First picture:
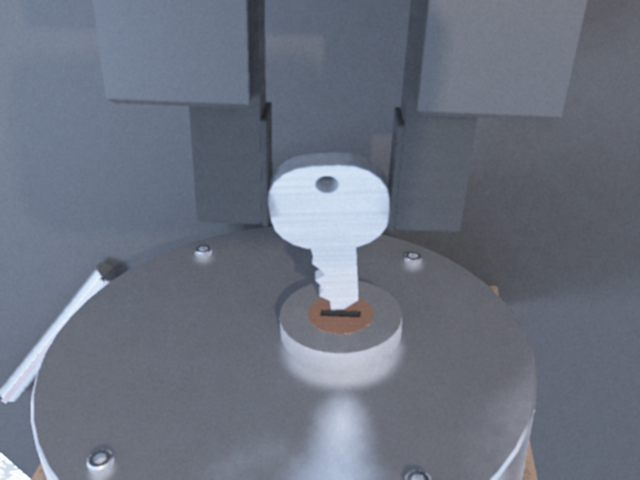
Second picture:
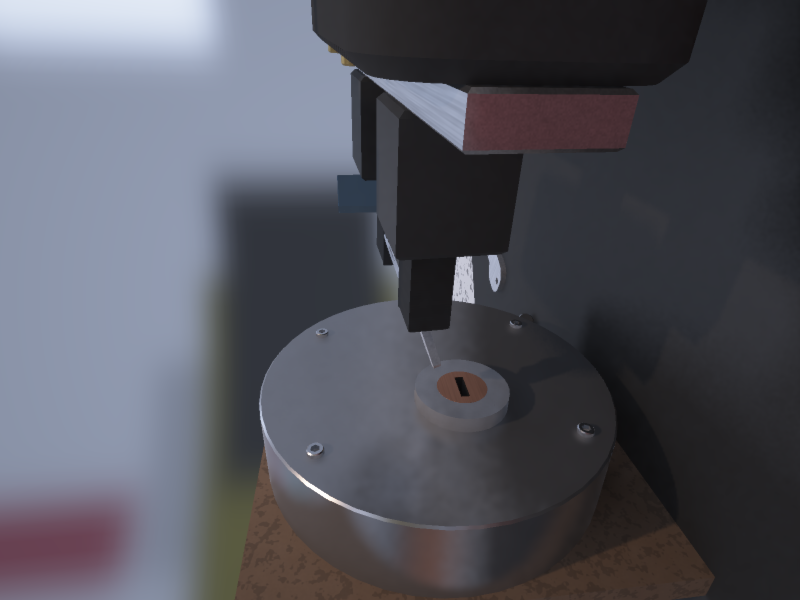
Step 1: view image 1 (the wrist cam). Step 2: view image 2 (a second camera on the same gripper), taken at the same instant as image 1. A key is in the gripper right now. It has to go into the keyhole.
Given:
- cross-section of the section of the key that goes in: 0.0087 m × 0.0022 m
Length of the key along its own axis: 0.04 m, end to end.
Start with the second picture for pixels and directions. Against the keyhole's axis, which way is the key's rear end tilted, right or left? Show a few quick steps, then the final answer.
Leading end at [435, 364]
10 mm back along its center line: [426, 336]
If it were straight, that would be at [437, 334]
The difference has a component of 11.2 px left
At about 3.7 px/mm, that's 11.2 / 3.7 = 3.0 mm
Its rear end leans asin(3.0 / 10) = 17° that way, so its leading end points right
So: Left
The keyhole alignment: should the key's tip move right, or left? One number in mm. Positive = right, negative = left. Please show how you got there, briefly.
Leading end at [435, 364], keyhole at [461, 386]
Gap along the axis ≈ 8.3 mm
Pushed straight in, it lands at [434, 388]
Its miss has a component of 27.2 px left
Scale that way ≈ 3.47 px/mm
Offset = 27.2 / 3.47 = 7.8 mm
So: 7.8
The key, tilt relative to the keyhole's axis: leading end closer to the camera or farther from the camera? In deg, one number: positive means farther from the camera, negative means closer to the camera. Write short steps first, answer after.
Leading end at [435, 364]
10 mm back along its center line: [426, 336]
If it were straight, that would be at [437, 334]
The difference has a component of 1.4 px closer to the camera
At about 1.95 px/mm, that's 1.4 / 1.95 = 0.7 mm
Its rear end leans asin(0.7 / 10) = 4° that way, so its leading end points farther from the camera
So: 4
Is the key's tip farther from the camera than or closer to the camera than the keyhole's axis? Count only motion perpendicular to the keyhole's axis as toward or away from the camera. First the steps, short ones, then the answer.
The second picture: leading end at [435, 364], keyhole at [461, 386]
The first picture: leading end at [337, 304], keyhole at [340, 313]
Let g be the gap along the axis, d the offset away from the second picture's camera, and s the offset to the right in the second picture
s ≈ -7.8 mm
In the second picture it looks 5.1 mm out along the axis: 0.79 g + 0.61 d + 0.02 s = 5.1
In the first picture it looks -0.6 mm across the axis (right is positive): -0.94 d + 0.34 s = -0.6
Solving: g = 8.3 mm, d = -2.2 mm
So: Closer
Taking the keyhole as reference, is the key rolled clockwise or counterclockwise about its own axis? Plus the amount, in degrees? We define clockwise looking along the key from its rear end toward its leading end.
Counterclockwise, 4 degrees
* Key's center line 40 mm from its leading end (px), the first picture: [325, 160]
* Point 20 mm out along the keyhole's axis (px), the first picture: [339, 236]
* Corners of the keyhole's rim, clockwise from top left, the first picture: [321, 309], [361, 310], [360, 317], [319, 316]
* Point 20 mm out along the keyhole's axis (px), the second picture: [467, 327]
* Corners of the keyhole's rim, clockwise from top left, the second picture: [454, 377], [462, 376], [470, 396], [461, 396]
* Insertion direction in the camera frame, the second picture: [-0.02, 0.89, 0.46]
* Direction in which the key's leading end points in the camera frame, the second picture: [0.29, 0.84, 0.46]
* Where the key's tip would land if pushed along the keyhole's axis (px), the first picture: [338, 336]
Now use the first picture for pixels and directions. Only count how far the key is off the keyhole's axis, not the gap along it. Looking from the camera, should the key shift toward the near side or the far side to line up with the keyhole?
Far side
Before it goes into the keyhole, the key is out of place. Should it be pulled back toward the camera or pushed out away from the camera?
Pushed out
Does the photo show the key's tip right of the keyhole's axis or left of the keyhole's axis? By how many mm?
Left, 0.6 mm
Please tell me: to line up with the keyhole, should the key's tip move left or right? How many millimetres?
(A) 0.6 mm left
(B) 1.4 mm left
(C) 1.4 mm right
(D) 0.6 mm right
D
